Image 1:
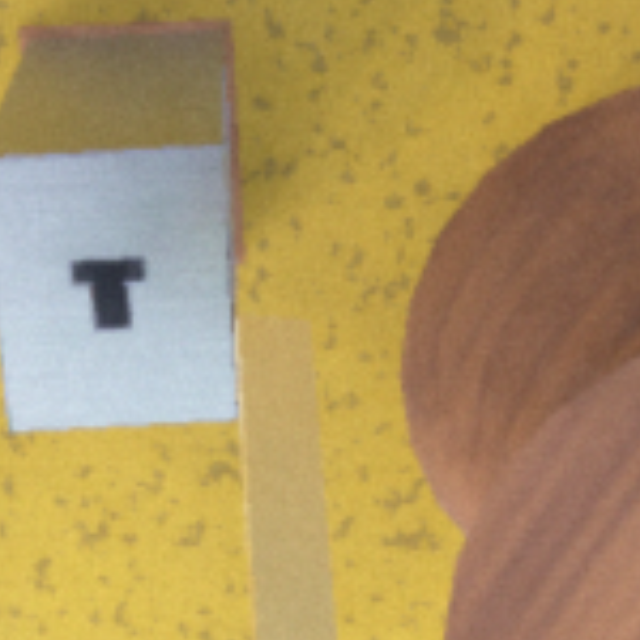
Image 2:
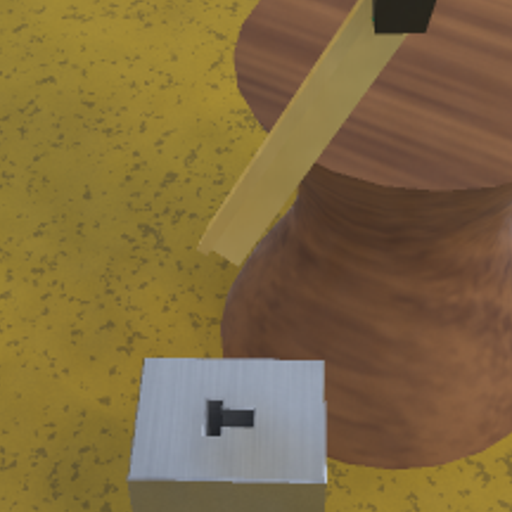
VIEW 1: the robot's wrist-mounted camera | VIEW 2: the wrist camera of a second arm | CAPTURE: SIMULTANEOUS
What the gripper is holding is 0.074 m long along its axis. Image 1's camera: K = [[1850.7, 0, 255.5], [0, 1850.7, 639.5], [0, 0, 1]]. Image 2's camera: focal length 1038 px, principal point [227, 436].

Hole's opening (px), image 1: [110, 295]
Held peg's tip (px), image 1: [266, 338]
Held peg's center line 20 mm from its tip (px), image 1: [277, 508]
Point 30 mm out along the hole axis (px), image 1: [93, 399]
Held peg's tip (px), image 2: [220, 250]
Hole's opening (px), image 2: [229, 416]
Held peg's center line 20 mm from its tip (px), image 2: [287, 154]
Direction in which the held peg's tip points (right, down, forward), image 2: [-0.47, 0.55, 0.69]
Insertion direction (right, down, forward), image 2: [0.03, 0.63, 0.77]
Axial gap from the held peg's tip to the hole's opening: 20.4 mm
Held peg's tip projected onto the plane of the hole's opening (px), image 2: [224, 343]
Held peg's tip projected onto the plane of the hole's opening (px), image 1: [261, 272]
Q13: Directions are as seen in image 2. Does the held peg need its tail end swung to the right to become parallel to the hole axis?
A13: No
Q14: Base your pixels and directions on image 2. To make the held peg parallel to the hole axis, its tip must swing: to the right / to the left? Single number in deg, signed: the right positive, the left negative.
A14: 30
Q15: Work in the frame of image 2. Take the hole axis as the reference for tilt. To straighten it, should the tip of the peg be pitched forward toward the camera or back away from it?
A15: The tip should be pitched forward toward the camera.
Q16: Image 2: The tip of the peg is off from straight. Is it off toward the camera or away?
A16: away
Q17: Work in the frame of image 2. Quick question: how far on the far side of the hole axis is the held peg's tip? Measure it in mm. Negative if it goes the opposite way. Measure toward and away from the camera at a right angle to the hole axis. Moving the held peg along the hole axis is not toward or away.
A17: 16.3
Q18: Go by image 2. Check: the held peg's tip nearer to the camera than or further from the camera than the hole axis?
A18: Further
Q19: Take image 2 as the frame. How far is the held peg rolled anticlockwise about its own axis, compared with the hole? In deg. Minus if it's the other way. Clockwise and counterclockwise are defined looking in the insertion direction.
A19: -13
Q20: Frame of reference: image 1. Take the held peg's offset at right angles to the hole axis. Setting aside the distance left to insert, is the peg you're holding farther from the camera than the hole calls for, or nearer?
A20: Nearer
